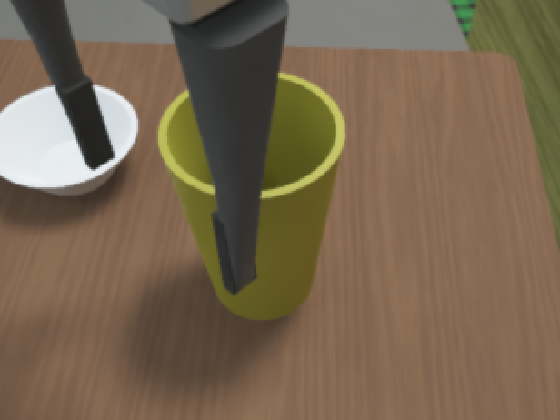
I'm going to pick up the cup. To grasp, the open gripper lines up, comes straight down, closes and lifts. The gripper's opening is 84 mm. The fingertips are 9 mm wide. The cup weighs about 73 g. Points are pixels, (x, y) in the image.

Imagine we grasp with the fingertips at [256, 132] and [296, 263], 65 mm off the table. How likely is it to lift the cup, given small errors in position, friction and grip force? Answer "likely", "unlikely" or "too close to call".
likely
